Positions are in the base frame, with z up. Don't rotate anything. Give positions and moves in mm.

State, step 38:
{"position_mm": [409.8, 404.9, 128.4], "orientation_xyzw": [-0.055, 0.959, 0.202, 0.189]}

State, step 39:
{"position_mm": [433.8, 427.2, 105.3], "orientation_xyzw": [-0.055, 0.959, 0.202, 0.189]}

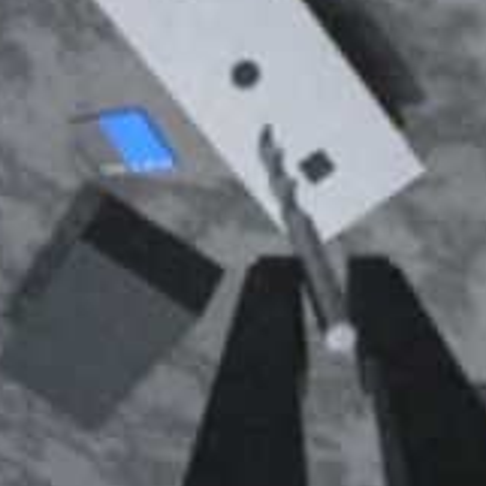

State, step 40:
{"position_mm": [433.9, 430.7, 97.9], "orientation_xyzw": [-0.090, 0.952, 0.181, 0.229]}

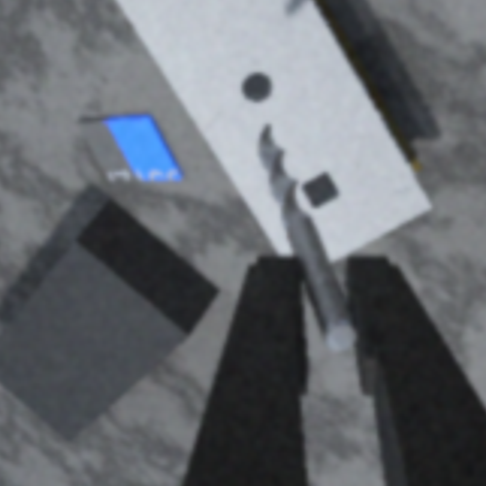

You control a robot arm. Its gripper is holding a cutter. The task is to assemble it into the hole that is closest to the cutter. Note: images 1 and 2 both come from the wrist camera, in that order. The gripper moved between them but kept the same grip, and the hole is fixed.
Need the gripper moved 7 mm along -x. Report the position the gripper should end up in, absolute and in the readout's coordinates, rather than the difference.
[426.9, 430.7, 97.9]
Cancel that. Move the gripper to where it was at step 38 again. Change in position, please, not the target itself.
[-24.1, -25.8, 30.5]
